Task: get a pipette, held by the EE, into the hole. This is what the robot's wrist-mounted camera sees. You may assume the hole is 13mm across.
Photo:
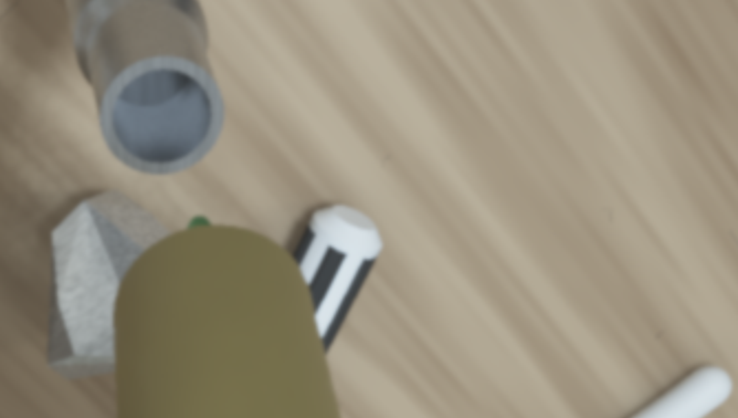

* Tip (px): (199, 224)
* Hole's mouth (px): (162, 116)
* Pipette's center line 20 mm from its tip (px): (212, 313)
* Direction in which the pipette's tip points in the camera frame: [-0.03, -0.57, 0.82]
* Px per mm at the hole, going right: 7.7
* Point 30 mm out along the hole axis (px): (190, 219)
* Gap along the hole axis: 35.5 mm
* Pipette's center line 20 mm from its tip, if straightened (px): (224, 313)
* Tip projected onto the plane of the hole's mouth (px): (164, 102)

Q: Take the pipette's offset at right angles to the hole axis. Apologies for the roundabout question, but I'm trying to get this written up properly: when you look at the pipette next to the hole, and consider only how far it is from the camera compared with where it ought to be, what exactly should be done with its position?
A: Move it farther from the camera

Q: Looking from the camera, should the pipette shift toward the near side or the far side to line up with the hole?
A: Far side

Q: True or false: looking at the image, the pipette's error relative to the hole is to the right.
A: True

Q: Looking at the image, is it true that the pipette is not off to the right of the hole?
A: No

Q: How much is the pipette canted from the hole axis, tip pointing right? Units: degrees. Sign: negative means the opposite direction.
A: 3
